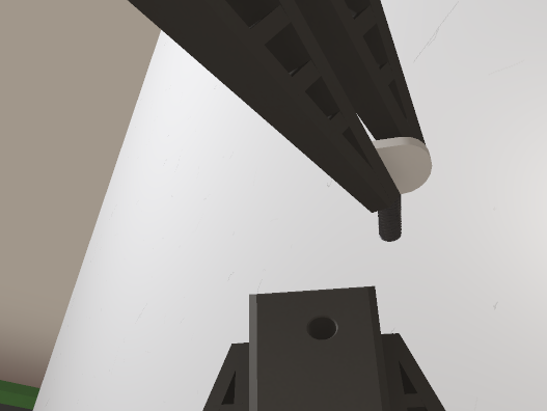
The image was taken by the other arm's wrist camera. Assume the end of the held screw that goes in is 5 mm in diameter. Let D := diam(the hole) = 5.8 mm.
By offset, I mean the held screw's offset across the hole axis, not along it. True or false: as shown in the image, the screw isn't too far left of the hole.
True
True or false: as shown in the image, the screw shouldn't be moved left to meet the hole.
False
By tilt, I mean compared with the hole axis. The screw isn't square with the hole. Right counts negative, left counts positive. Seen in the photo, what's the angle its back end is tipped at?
4°
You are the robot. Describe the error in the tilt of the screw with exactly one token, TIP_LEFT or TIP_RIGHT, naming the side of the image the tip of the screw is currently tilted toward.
TIP_RIGHT
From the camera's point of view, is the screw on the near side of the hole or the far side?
The far side.
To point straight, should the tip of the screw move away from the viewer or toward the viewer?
away
